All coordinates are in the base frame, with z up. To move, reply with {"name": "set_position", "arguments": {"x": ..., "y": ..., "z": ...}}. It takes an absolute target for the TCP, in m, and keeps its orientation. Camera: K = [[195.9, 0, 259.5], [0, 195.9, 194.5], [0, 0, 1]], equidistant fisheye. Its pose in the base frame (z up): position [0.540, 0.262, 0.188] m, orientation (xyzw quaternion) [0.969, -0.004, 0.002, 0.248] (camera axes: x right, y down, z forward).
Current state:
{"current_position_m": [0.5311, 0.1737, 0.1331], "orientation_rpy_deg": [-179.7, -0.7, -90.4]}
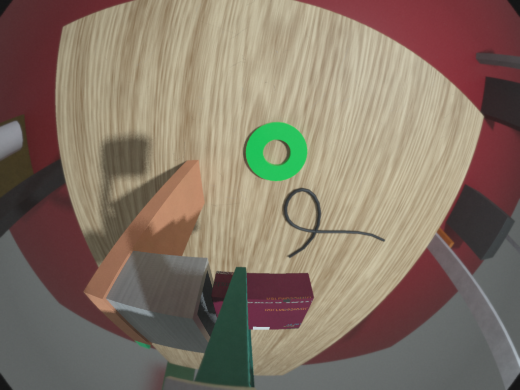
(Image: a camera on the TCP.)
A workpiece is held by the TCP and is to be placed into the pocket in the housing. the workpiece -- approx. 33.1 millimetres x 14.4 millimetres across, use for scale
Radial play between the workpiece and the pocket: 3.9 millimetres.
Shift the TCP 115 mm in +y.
{"name": "set_position", "arguments": {"x": 0.5311, "y": 0.2887, "z": 0.1331}}
